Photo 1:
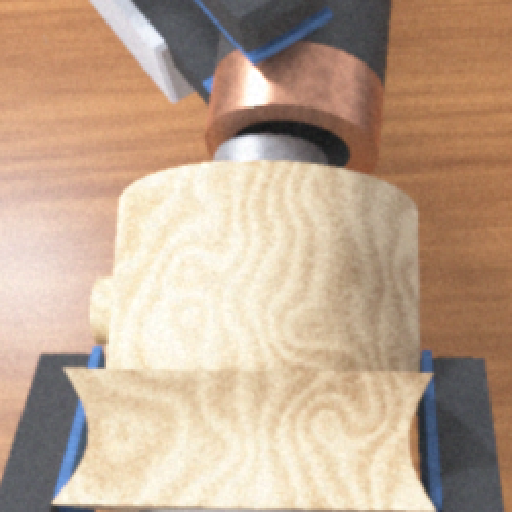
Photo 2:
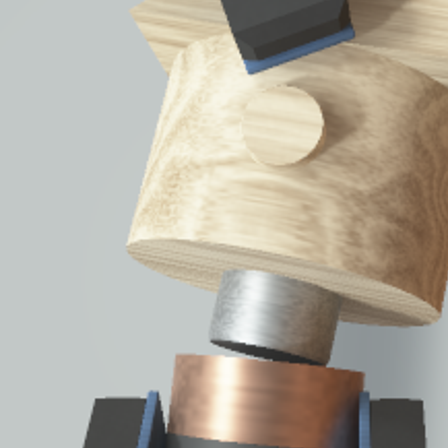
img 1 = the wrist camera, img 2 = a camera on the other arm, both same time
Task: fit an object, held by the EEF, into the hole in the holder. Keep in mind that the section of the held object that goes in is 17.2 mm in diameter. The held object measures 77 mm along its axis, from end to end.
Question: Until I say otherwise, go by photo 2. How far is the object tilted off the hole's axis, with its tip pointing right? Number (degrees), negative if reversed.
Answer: -7
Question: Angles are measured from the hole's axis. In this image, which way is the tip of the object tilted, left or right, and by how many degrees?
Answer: Left, 7 degrees
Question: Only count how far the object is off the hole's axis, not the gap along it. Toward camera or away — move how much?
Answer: 3.0 mm away from the camera.
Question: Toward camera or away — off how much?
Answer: 3.0 mm toward the camera.
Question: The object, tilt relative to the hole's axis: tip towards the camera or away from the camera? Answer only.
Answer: Towards
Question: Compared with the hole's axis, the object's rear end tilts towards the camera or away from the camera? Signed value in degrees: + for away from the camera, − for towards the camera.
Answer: 3
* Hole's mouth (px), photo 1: [291, 150]
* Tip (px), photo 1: [270, 156]
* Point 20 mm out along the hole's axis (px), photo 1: [276, 271]
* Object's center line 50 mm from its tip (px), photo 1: [260, 491]
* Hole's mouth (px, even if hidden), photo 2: [270, 364]
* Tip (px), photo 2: [267, 354]
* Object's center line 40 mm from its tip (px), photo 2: [327, 86]
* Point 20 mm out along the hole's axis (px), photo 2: [284, 225]
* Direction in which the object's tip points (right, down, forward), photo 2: [-0.21, 0.96, -0.18]
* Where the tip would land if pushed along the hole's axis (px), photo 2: [266, 363]
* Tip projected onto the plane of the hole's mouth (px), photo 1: [271, 148]
